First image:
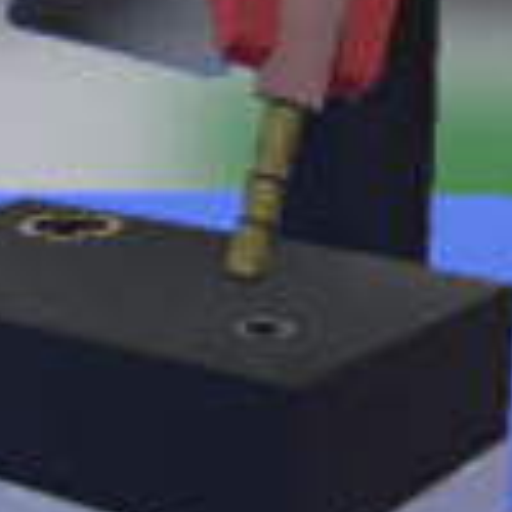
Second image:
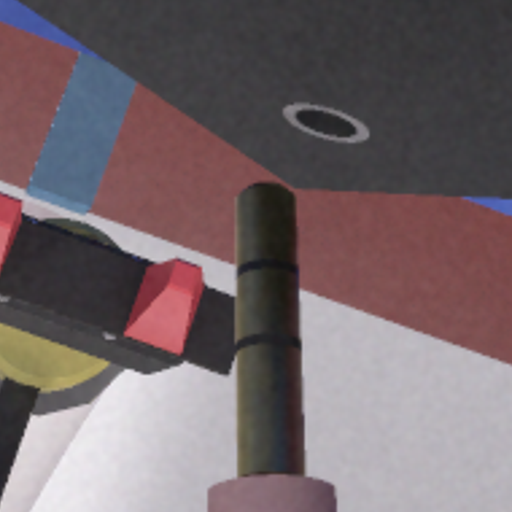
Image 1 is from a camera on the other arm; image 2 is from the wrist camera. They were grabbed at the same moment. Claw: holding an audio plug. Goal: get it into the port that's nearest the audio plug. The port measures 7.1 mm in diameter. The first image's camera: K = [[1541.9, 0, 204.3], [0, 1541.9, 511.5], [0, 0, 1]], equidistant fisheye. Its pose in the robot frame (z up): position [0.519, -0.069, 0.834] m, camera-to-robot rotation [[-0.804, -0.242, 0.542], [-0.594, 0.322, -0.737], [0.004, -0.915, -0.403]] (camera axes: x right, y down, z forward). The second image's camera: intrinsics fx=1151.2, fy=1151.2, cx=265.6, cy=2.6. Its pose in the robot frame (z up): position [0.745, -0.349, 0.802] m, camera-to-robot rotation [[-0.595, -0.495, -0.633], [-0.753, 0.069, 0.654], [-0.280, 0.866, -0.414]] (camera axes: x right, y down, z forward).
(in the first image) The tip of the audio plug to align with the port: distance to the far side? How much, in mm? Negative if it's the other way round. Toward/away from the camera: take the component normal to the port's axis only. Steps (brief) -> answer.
The first image: tip at (242, 279), port at (264, 328)
The second image: tip at (265, 191), port at (326, 123)
Let g be the gap along the axis, d the offset away from the first image's camera, and s the offset to the right in the first image
s ≈ -3.8 mm
In the first image it looks 8.0 mm out along the axis: 0.96 g + 0.29 d = 8.0
In the second image it looks 8.7 mm out along the axis: 0.94 g - 0.32 d + 0.08 s = 8.7
Solving: g = 8.9 mm, d = -1.9 mm
=> +1.9
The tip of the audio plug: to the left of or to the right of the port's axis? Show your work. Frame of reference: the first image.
Tip at (242, 279), port at (264, 328)
Gap along the axis ≈ 8.9 mm
Pushed straight in, it lands at (241, 331)
Its miss has a component of 22.9 px left
Scale that way ≈ 6.04 px/mm
Offset = 22.9 / 6.04 = 3.8 mm
=> left
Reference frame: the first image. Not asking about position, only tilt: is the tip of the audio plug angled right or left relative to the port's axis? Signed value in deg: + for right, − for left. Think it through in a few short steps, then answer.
Tip at (242, 279)
30 mm back along its center line: (285, 102)
If it were straight, that would be at (243, 98)
The difference has a component of 42.1 px right
At about 6.23 px/mm, that's 42.1 / 6.23 = 6.8 mm
Its rear end leans asin(6.8 / 30) = 13° that way, so its tip points left
=> -13
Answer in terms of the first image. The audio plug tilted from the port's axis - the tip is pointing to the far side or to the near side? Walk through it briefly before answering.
If it were straight, the audio plug would be seen about 75° from end-on
It's seen about 90° from end-on
Its rear end leans 90 - 75 = 15° to the far side, so its tip points to the near side
=> near side
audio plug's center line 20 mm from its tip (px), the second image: (269, 380)
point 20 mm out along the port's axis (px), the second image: (274, 303)
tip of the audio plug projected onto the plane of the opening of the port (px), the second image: (288, 115)
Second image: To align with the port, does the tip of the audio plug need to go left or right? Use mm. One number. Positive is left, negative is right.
-4.1
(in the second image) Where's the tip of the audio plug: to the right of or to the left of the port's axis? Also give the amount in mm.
4.1 mm left
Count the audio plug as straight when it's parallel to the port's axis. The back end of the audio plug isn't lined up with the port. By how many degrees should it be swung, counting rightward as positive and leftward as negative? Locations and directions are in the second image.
-16°
